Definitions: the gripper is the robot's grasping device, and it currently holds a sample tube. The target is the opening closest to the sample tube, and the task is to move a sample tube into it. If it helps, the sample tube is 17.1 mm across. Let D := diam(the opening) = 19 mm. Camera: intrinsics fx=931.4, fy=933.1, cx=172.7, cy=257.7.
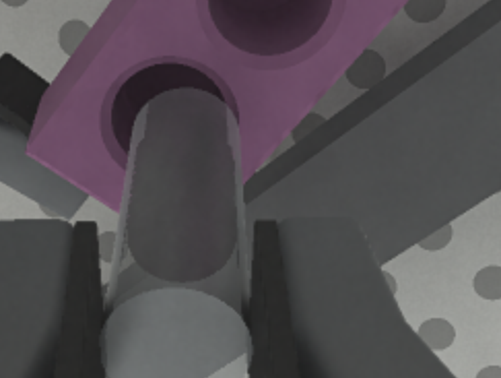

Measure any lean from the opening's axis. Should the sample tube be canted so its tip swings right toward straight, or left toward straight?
Left

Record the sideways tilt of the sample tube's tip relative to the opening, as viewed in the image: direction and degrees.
Right, 2.0°

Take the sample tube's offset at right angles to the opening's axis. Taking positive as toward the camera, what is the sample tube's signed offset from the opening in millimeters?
-1 mm

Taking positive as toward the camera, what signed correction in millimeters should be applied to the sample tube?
+1 mm

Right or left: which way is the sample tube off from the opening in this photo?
It's off to the right.
